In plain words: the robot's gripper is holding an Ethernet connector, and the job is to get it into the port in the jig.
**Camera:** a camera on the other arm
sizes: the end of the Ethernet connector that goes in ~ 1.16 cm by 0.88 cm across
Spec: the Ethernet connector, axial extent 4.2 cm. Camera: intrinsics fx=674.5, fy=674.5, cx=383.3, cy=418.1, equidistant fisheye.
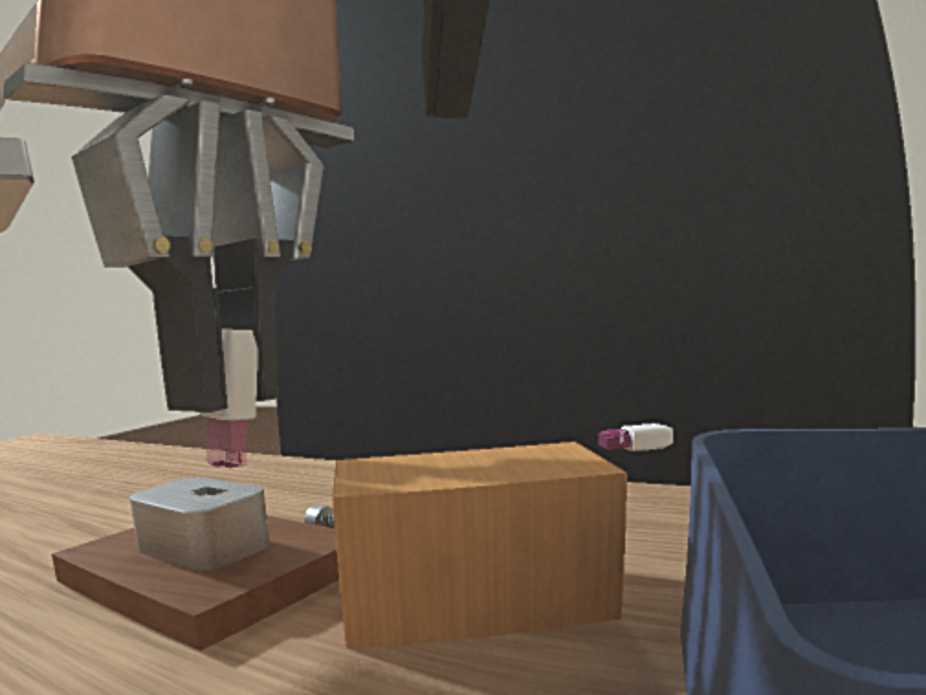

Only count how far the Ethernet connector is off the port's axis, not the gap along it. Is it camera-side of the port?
Yes.
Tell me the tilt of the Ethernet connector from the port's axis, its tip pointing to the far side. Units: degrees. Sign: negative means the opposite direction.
-0.3
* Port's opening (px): (209, 491)
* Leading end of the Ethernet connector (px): (226, 464)
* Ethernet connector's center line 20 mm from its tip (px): (227, 400)
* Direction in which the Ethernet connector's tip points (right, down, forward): [-0.05, 0.99, 0.12]
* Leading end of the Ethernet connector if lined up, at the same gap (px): (205, 460)
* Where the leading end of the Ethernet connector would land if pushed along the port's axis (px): (229, 495)
